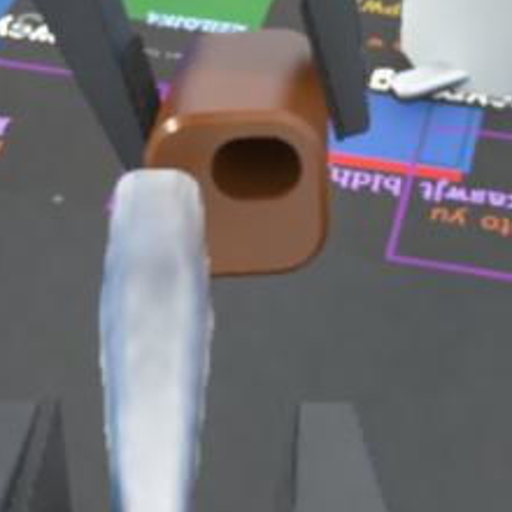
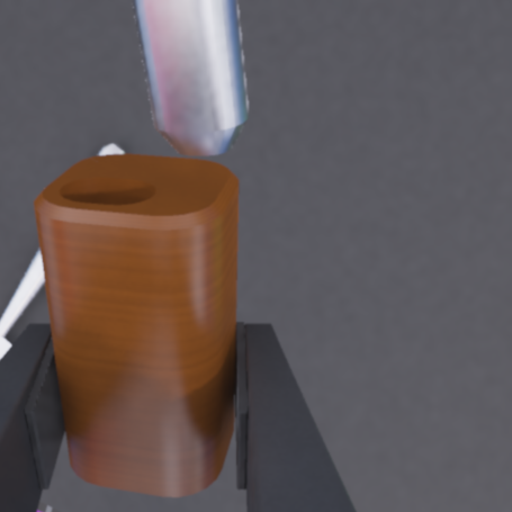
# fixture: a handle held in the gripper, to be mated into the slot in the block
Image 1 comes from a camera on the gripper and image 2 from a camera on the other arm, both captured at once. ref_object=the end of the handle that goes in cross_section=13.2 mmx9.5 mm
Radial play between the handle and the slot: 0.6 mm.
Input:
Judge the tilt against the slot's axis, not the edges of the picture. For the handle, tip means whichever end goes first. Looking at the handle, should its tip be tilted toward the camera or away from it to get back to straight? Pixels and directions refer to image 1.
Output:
toward
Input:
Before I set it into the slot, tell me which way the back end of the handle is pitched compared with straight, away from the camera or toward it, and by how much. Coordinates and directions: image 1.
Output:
Toward the camera by 5.9°
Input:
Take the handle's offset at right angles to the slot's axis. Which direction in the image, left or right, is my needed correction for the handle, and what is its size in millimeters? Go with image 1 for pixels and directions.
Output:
Right, 14 mm
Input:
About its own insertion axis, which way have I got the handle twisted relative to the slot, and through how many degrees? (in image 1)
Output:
Clockwise, through 5.6 degrees.
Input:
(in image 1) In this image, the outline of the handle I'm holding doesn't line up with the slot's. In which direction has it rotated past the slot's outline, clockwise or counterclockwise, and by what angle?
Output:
Clockwise, 5.6°.
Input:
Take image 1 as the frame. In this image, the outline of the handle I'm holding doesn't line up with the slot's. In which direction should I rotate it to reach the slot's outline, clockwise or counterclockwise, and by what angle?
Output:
Counterclockwise, 5.6°.
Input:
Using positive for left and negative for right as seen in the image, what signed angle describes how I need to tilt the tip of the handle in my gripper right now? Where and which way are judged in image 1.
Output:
-4.9°
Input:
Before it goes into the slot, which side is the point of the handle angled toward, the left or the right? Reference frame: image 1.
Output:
It's angled toward the left.
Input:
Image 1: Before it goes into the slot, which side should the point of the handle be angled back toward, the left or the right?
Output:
It should be angled back toward the right.
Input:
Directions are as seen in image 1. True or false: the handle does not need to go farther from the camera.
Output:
True
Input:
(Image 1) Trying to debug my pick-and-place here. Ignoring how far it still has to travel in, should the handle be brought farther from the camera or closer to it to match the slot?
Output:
Closer
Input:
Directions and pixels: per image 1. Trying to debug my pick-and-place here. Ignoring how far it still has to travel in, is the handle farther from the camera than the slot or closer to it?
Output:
Farther
